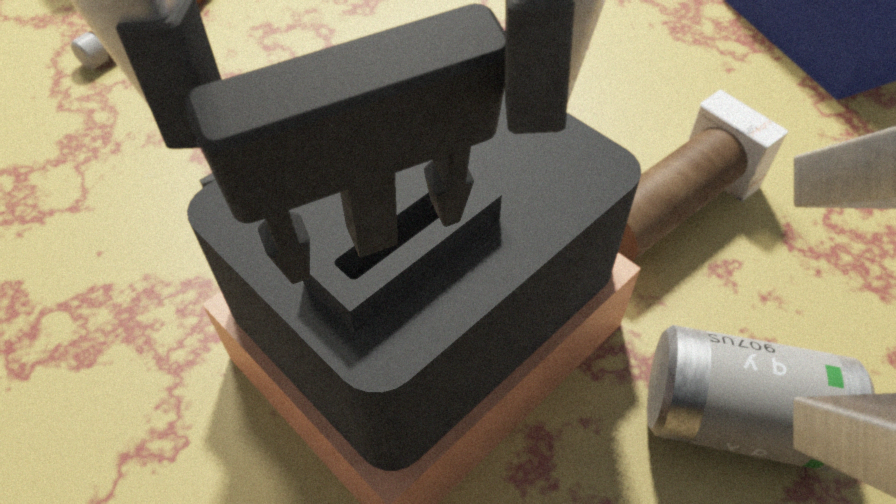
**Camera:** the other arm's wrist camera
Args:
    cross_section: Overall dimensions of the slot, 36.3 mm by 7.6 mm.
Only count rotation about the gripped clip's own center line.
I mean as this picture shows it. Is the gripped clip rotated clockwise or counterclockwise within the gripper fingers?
counterclockwise
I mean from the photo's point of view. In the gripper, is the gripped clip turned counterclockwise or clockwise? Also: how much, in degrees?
counterclockwise, 23°
